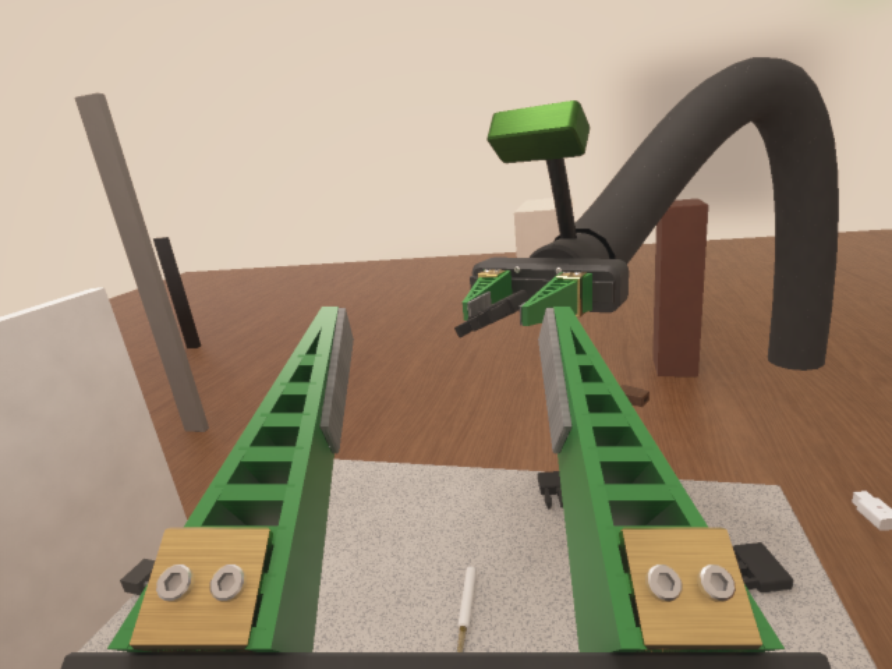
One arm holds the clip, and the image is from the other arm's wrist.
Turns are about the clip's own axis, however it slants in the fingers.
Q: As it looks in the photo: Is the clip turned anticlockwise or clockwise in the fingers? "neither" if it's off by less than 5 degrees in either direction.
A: Anticlockwise

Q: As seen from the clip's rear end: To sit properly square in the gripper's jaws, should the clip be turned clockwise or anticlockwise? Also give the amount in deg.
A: Anticlockwise, 27 degrees

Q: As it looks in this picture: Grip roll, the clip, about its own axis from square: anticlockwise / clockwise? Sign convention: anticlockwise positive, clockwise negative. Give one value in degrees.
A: +27

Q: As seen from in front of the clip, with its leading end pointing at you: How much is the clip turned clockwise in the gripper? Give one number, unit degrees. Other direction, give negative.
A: -27
